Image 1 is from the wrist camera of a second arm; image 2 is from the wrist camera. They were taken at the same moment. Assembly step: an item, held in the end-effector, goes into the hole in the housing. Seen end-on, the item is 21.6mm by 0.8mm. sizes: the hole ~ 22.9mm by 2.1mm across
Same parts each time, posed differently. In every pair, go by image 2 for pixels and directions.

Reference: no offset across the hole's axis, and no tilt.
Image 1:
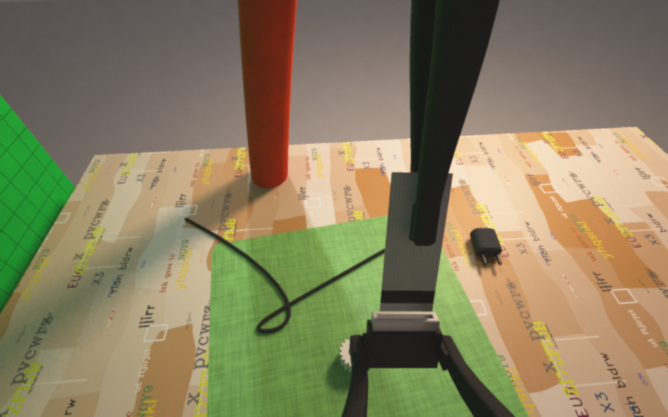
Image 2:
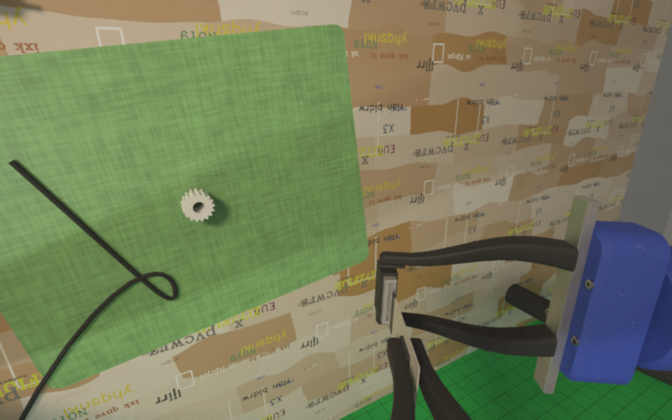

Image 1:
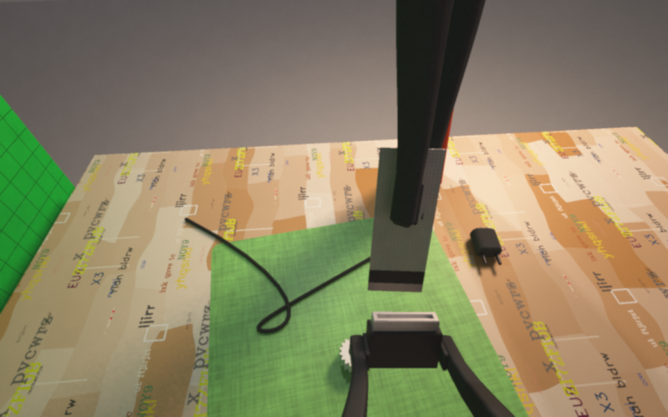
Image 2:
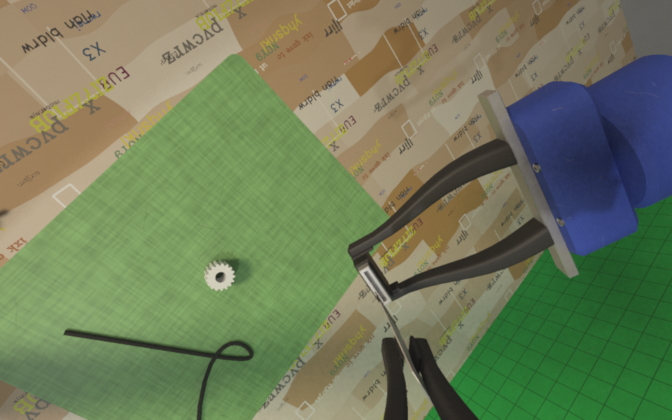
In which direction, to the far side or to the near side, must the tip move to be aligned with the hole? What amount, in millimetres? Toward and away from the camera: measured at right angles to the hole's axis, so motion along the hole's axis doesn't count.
5.4 mm to the near side
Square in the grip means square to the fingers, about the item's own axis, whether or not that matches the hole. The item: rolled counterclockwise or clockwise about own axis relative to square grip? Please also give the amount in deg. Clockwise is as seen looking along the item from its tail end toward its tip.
32° counterclockwise
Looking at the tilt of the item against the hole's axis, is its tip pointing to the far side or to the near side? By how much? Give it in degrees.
1° to the far side
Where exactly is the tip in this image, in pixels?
(384, 306)

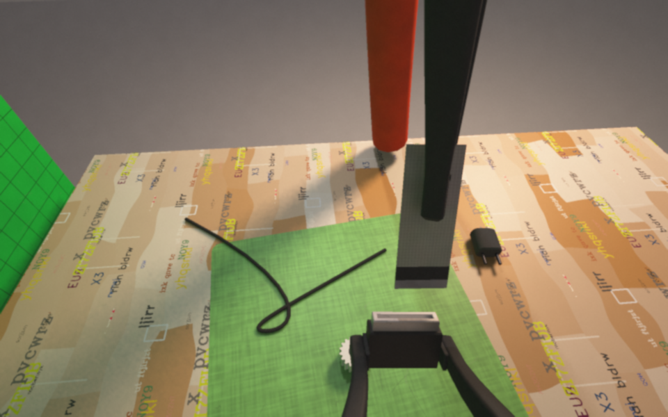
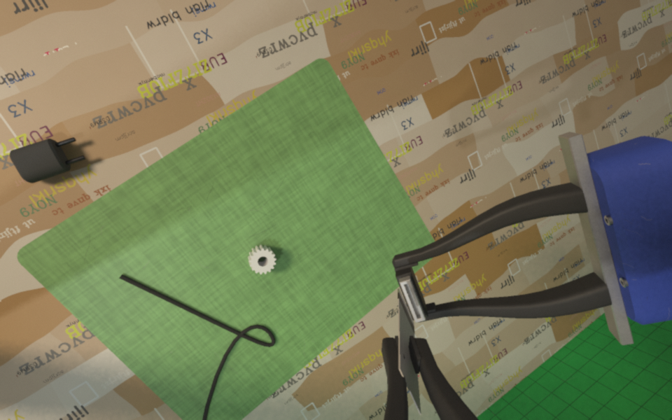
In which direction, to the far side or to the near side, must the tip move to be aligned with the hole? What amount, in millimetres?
4.9 mm to the far side
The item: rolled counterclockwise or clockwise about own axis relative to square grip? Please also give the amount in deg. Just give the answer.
26° counterclockwise
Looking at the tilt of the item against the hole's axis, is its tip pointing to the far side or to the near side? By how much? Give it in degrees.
1° to the near side
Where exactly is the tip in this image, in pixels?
(405, 305)

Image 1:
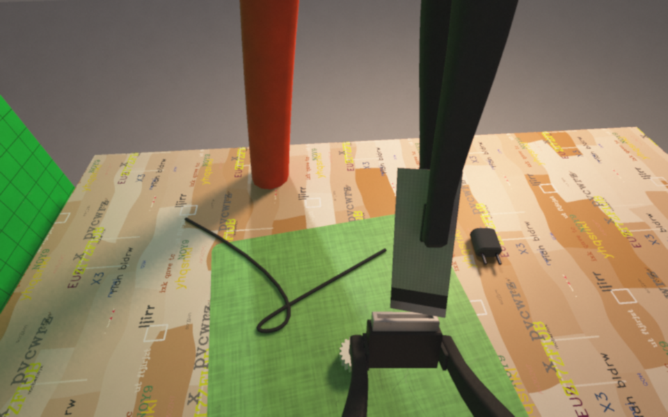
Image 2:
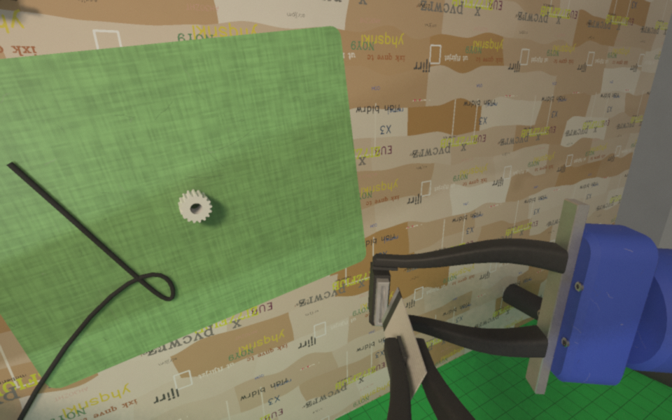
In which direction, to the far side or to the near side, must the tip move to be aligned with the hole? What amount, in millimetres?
2.4 mm to the far side
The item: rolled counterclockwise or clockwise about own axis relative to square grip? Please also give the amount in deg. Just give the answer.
19° clockwise
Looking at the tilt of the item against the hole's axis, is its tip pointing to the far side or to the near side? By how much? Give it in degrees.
2° to the near side
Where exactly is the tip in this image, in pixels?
(390, 303)

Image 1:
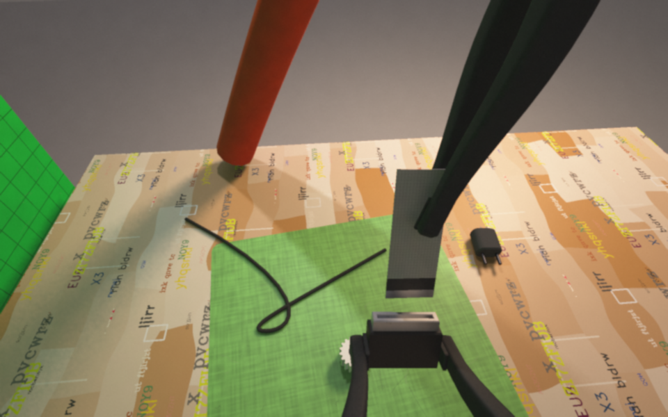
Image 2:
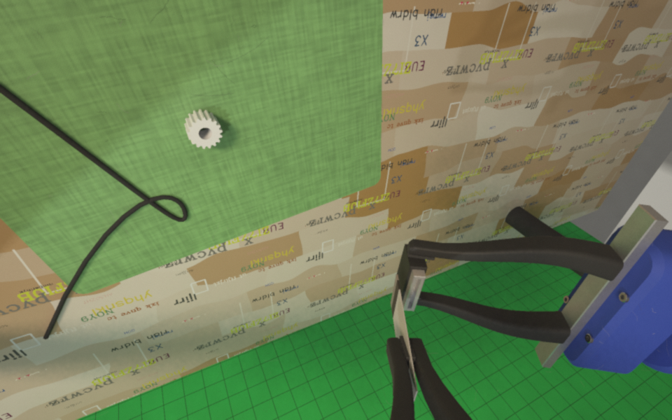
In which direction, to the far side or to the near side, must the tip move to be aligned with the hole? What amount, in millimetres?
7.8 mm to the far side
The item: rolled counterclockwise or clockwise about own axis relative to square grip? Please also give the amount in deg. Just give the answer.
0°
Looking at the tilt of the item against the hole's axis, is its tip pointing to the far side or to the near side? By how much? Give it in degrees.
0°
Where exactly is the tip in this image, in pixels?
(394, 289)
